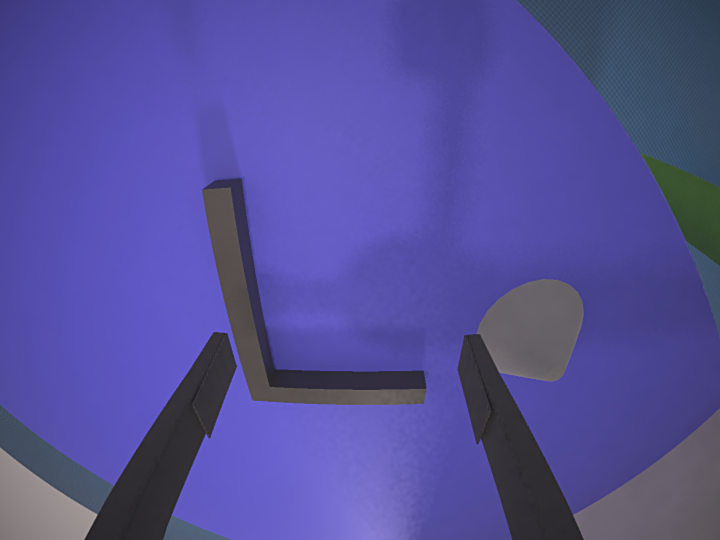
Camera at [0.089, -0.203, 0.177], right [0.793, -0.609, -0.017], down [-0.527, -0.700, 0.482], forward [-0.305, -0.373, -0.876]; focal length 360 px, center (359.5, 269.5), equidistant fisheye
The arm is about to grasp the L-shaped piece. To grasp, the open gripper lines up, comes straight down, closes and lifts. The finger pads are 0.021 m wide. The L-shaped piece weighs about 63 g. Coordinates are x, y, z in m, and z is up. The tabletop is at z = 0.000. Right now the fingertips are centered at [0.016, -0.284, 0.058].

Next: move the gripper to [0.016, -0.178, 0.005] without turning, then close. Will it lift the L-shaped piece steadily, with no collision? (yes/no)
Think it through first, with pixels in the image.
Open fingertips: [136, 157] and [322, 139]
Their height above the table: 0.005 m
Way in: clear.
Between the pads: nothing. They close 0.008 m to the side of it.
Answer: no

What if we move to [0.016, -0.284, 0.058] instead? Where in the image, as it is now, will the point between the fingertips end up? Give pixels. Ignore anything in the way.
[344, 354]

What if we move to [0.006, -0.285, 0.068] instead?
[327, 381]

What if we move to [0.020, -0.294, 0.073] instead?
[366, 387]
